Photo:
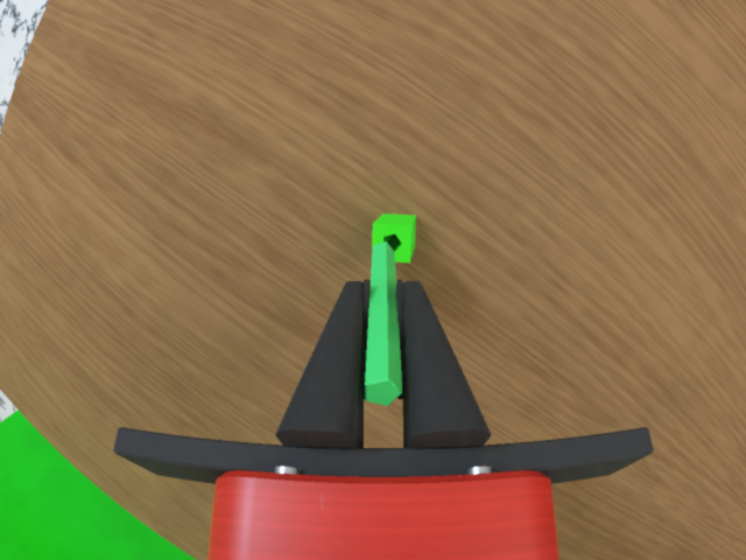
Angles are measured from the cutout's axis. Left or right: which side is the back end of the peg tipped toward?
Right

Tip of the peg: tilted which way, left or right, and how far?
7° to the left

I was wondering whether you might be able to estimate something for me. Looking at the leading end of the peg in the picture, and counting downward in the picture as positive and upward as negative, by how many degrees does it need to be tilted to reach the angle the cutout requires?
+12°

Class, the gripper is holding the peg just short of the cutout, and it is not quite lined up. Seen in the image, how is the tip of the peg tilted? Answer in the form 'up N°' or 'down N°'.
up 12°

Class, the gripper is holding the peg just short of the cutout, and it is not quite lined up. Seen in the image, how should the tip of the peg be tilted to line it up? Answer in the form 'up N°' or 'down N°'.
down 12°

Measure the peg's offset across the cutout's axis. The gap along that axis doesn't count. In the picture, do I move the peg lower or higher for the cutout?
Move it lower in the picture.

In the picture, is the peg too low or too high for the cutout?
It's too high in the picture.
